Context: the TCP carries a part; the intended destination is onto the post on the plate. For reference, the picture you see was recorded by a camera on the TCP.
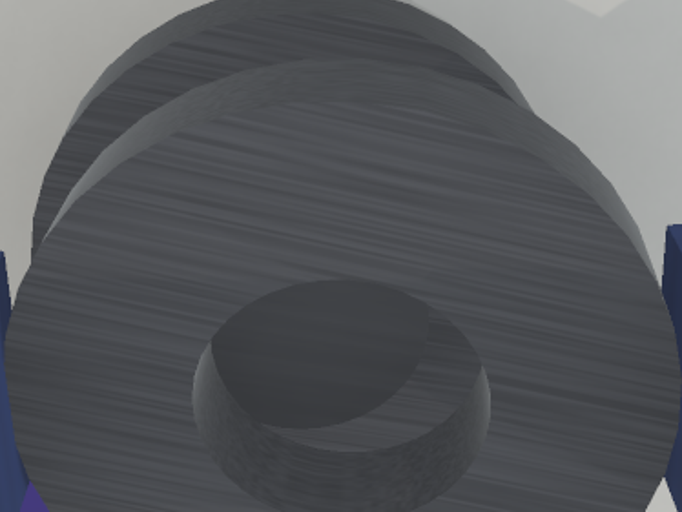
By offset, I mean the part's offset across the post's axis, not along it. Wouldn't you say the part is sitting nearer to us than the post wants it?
Yes
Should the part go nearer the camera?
No
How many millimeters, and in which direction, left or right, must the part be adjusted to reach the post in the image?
3.3 mm, left
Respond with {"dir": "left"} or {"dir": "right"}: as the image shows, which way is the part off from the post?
{"dir": "right"}
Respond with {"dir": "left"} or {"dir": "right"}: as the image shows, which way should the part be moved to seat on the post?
{"dir": "left"}
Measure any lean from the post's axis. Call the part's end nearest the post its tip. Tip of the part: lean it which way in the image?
Left
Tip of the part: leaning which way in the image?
Right
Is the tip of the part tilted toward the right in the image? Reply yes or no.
yes
